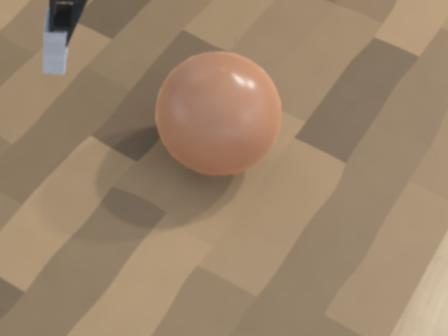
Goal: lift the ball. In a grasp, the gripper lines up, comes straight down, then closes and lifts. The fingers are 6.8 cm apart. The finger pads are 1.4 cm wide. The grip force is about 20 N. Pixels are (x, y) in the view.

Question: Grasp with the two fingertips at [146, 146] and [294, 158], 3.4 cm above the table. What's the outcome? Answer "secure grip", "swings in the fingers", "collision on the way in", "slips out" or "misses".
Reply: slips out
